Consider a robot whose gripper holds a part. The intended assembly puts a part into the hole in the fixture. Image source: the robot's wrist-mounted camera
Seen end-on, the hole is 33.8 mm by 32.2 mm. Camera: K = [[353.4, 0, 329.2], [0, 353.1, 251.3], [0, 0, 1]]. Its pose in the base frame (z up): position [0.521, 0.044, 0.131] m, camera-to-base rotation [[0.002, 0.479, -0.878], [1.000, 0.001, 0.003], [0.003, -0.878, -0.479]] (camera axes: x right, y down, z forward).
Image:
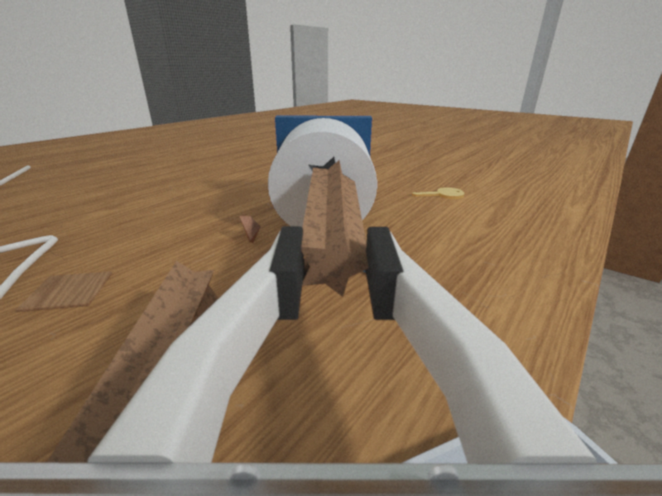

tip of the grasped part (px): (331, 181)

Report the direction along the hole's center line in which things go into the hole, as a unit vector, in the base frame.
[-1.00, 0.00, 0.00]
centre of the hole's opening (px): (326, 178)
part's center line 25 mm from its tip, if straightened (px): (332, 192)

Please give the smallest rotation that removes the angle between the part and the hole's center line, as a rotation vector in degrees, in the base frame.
[0, 0, 0]
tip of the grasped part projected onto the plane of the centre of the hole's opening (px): (331, 179)

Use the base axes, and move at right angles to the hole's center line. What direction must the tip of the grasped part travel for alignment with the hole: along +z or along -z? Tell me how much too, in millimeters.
1.1 mm +z

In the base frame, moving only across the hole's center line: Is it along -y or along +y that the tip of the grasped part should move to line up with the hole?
-y

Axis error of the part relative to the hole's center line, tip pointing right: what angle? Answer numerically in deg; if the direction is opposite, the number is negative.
0
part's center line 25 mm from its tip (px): (331, 192)
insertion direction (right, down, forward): [0.00, -0.48, 0.88]
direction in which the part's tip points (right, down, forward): [0.01, -0.48, 0.88]
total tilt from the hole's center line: 0 deg
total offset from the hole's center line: 4.1 mm
